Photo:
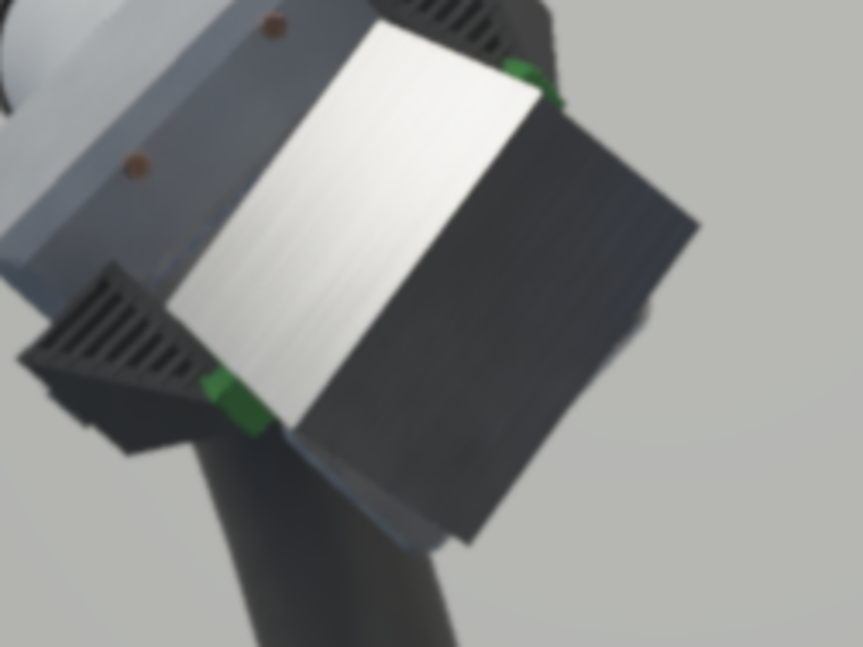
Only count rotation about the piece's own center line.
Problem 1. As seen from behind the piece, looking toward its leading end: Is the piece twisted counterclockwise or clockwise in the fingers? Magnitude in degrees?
7° clockwise
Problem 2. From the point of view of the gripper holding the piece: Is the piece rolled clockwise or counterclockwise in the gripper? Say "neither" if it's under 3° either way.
Clockwise
